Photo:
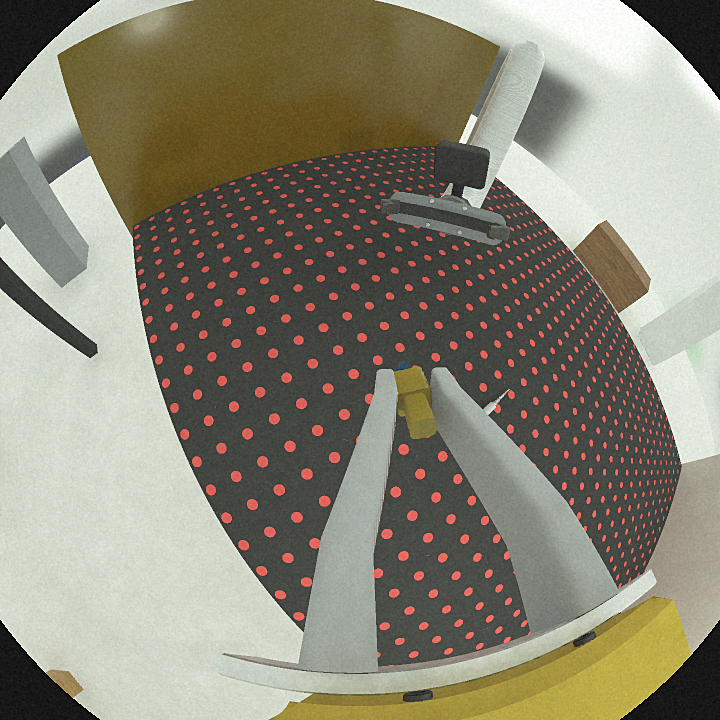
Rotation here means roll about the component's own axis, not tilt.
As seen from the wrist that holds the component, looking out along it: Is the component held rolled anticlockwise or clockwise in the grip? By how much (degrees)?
anticlockwise, 11 degrees
